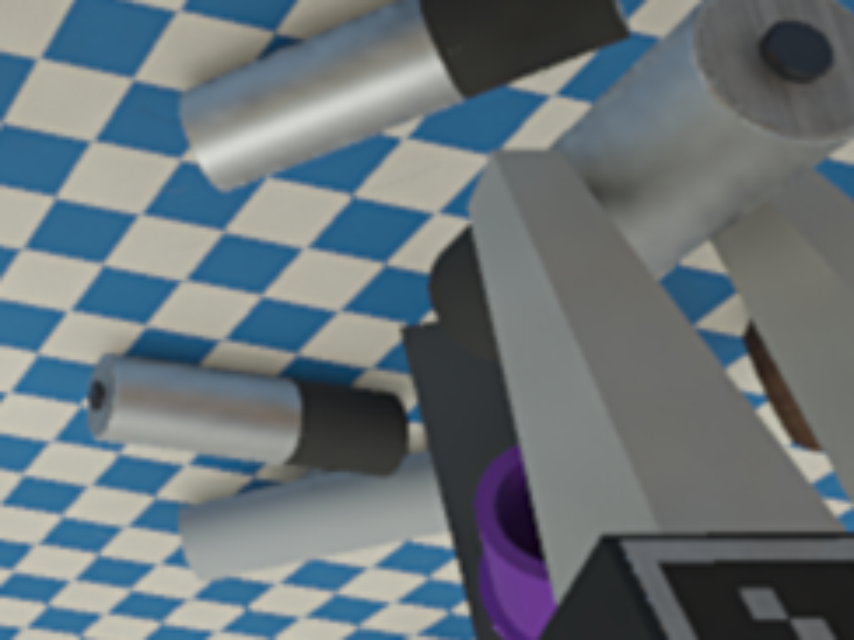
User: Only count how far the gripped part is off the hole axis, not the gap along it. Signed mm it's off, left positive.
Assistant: 2.5 mm
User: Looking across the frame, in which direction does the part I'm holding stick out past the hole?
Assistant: To the left.
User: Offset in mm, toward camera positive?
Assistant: 1.1 mm
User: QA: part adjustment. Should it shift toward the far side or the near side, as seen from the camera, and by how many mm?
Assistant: Far side, 1.1 mm
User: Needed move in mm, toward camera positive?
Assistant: -1.1 mm
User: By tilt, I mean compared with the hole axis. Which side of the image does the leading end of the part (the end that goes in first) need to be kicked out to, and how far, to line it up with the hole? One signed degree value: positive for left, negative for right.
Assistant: -27°
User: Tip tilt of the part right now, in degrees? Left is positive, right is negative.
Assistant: +27°
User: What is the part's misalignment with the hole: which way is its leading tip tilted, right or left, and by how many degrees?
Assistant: Left, 27 degrees
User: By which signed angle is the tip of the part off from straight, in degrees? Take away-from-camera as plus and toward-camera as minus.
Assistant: +13°
